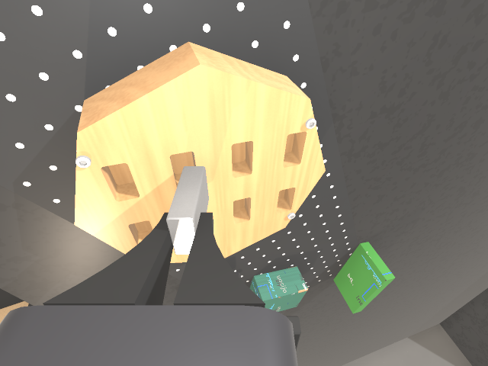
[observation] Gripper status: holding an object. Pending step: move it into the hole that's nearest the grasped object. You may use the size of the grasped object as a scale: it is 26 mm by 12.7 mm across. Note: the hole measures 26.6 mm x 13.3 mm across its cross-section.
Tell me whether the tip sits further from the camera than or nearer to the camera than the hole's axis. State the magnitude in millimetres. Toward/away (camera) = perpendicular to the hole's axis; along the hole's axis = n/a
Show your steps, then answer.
Tip at [196, 183], hole at [185, 171]
Gap along the axis ≈ 3.2 mm
Pushed straight in, it lands at [195, 179]
Its miss has a component of 11.0 px further from the camera
Scale that way ≈ 1.26 px/mm
Offset = 11.0 / 1.26 = 8.7 mm
Answer: 8.7 mm further

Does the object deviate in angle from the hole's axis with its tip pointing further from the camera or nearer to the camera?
Further

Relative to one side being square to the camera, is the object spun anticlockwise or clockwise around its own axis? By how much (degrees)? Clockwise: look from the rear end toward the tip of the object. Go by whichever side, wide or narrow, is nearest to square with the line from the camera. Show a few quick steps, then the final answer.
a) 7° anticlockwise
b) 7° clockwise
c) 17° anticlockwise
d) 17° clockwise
Across its tip, its midline runs from [187, 183] to [206, 183]
Square to the camera, that would run from [187, 181] to [206, 185]
So it's rolled about 17° anticlockwise
Answer: c

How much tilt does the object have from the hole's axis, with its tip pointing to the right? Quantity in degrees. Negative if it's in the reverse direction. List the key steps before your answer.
Tip at [196, 183]
30 mm back along its center line: [188, 218]
If it were straight, that would be at [207, 221]
The difference has a component of 17.7 px to the left
At about 1.96 px/mm, that's 17.7 / 1.96 = 9.0 mm
Its rear end leans asin(9.0 / 30) = 17° that way, so its tip points to the right
Answer: +17
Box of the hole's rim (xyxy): [169, 150, 198, 189]
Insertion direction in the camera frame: [-0.31, -0.67, 0.67]
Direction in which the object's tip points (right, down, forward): [0.00, -0.62, 0.78]
